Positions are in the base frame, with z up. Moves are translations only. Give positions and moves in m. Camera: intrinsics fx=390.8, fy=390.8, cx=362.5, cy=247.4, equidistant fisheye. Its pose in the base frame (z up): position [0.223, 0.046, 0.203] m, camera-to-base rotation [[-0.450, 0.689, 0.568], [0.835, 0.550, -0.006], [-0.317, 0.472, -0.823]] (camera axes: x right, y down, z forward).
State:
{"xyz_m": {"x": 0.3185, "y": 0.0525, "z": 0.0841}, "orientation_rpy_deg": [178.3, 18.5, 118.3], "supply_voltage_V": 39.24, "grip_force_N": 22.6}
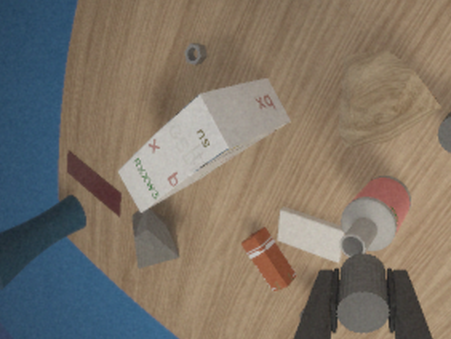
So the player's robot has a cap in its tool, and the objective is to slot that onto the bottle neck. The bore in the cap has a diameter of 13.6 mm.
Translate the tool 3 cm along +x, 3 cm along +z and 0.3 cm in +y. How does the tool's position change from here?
{"x": 0.0300, "y": 0.0030, "z": 0.0300}
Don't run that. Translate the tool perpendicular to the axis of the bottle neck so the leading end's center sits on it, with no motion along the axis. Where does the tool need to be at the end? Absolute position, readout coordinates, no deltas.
{"x": 0.3236, "y": 0.0425, "z": 0.0841}
